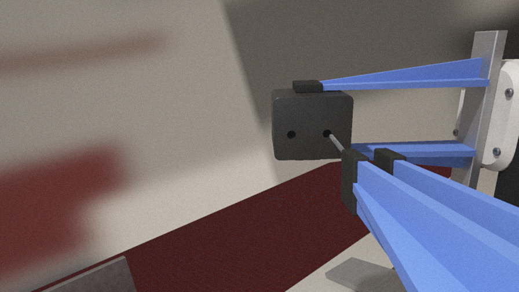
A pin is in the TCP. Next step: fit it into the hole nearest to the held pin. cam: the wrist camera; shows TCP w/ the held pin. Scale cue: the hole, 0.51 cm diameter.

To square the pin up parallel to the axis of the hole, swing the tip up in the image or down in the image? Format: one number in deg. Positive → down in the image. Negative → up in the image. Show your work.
Tip at [329, 134]
20 mm back along its center line: [338, 145]
If it were straight, that would be at [338, 145]
The difference has a component of 0.2 px up in the image
At about 1.91 px/mm, that's 0.2 / 1.91 = 0.1 mm
Its rear end leans asin(0.1 / 20) = 0° that way
Answer: 0

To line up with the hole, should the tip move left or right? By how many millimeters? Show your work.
Tip at [329, 134], hole at [327, 133]
Gap along the axis ≈ 1.6 mm
Pushed straight in, it lands at [329, 133]
Its miss has a component of 2.2 px right
Scale that way ≈ 1.76 px/mm
Offset = 2.2 / 1.76 = 1.2 mm
Answer: left, 1.2 mm
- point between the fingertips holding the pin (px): [363, 174]
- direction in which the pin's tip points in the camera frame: [0.00, -0.30, 0.95]
